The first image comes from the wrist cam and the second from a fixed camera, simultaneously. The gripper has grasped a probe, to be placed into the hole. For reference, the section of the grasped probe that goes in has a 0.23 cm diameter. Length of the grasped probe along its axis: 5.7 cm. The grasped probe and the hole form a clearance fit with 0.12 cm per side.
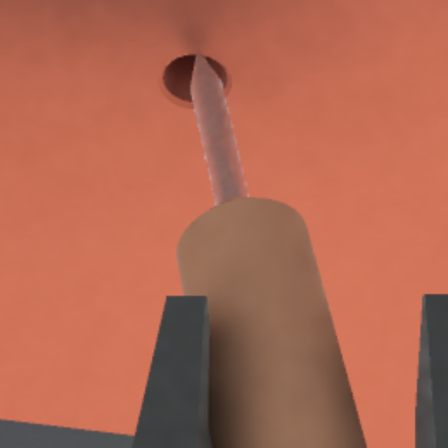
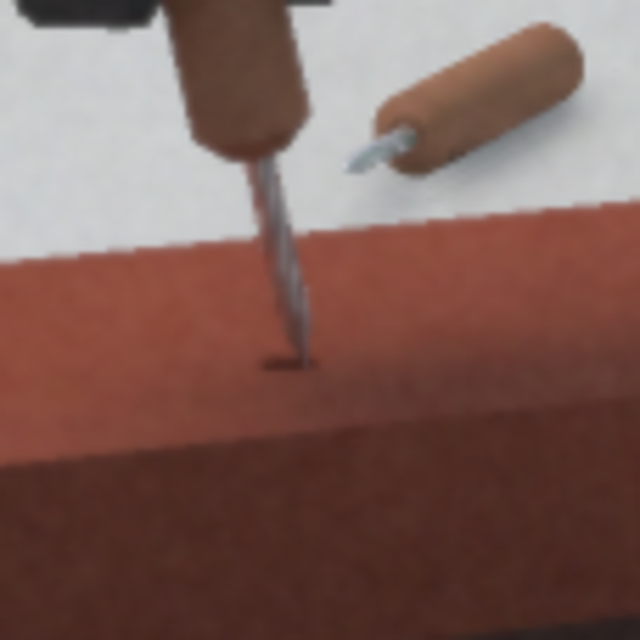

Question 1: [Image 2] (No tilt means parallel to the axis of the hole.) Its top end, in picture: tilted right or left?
left

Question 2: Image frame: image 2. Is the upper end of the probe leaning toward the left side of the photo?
Yes

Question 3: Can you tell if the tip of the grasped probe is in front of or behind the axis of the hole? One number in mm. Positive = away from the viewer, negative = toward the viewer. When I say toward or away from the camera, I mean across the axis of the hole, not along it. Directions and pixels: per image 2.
-2.7

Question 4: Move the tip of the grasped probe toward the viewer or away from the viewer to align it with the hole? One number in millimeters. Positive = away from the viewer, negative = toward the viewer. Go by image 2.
2.7

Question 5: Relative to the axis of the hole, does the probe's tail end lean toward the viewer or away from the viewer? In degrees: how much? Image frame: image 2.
Toward, 5°

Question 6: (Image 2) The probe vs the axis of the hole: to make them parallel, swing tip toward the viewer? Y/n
Yes

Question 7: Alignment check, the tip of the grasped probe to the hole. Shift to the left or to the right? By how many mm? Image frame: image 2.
Left, 1.0 mm

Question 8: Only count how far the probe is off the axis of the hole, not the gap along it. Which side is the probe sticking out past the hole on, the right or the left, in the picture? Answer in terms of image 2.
right

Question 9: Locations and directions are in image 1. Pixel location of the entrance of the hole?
(194, 82)

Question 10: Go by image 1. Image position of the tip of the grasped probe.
(198, 54)

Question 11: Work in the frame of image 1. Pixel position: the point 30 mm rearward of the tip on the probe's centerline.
(279, 403)

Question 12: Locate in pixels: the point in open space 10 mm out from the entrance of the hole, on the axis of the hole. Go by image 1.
(187, 183)

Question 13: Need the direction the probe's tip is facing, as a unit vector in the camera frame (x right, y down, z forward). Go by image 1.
[-0.20, -0.56, 0.80]

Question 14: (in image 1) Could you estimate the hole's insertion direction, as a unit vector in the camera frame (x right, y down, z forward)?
[0.00, -0.56, 0.83]

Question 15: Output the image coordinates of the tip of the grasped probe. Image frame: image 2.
(305, 367)

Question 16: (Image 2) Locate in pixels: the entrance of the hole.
(290, 361)

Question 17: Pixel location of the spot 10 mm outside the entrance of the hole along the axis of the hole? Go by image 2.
(287, 221)

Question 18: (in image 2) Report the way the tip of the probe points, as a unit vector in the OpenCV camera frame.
[0.18, 0.96, 0.21]

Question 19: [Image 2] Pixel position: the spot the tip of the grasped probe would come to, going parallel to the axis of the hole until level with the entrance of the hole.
(305, 369)

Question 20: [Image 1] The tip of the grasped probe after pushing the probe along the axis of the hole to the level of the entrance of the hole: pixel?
(198, 52)
